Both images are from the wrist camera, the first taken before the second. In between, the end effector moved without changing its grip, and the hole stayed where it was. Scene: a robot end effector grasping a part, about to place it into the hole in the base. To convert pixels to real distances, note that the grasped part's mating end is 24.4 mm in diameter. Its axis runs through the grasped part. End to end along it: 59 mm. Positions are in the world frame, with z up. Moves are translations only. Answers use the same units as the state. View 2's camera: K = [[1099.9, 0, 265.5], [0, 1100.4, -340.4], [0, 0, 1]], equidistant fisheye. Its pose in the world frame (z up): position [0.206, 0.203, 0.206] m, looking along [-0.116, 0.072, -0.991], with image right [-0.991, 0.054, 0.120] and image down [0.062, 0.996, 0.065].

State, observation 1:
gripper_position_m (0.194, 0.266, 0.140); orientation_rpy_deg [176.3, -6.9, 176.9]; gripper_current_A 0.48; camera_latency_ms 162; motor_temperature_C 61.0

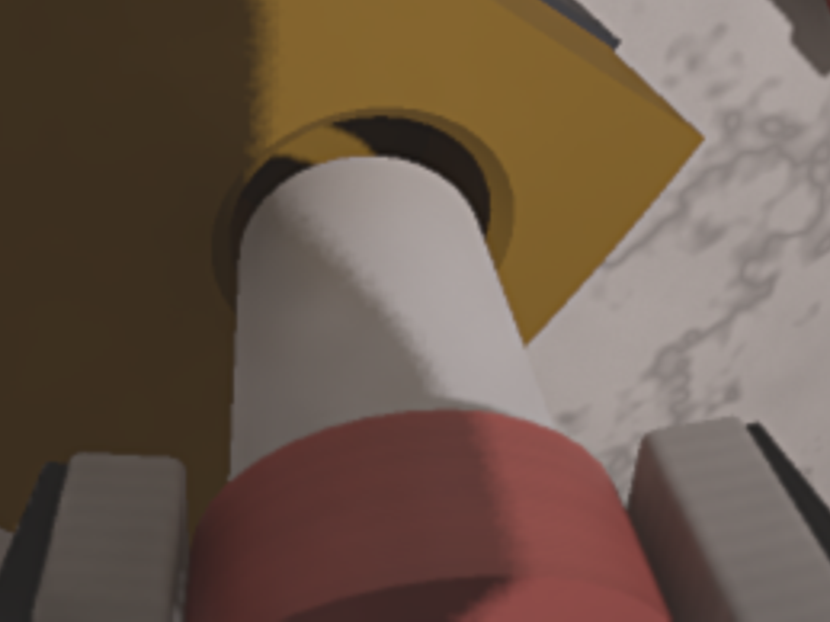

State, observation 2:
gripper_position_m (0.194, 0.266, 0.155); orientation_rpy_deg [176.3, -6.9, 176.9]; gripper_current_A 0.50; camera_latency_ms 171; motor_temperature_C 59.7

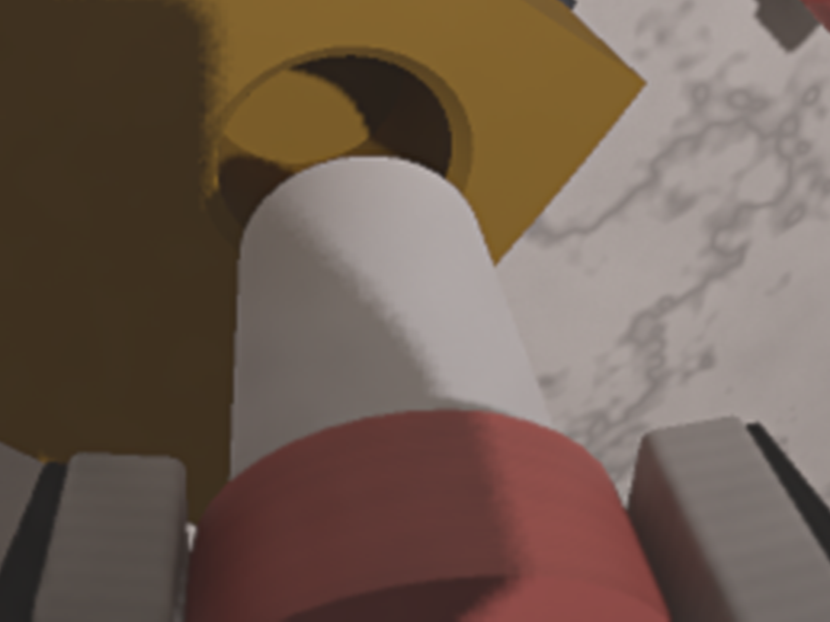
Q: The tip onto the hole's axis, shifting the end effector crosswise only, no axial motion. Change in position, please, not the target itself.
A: (-0.001, -0.001, 0.000)
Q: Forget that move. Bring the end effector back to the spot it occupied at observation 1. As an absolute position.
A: (0.194, 0.266, 0.140)
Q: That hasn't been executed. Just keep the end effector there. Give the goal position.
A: (0.194, 0.266, 0.155)
